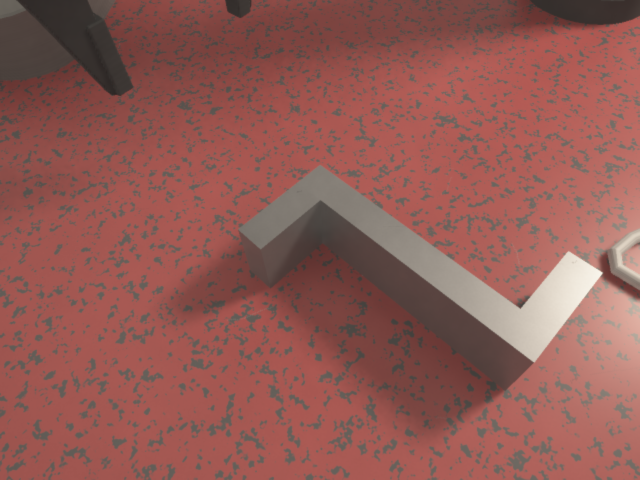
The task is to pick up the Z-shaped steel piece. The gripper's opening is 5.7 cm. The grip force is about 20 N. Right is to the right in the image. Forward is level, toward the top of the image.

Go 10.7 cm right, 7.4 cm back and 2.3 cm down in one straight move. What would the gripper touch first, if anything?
Nothing
